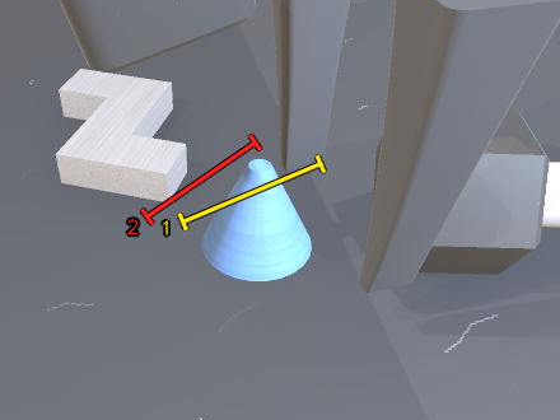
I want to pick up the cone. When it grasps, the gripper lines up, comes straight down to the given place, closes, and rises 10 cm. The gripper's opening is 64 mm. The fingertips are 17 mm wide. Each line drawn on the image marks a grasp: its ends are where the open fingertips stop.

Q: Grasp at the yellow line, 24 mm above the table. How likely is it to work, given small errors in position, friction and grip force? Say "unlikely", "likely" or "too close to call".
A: likely
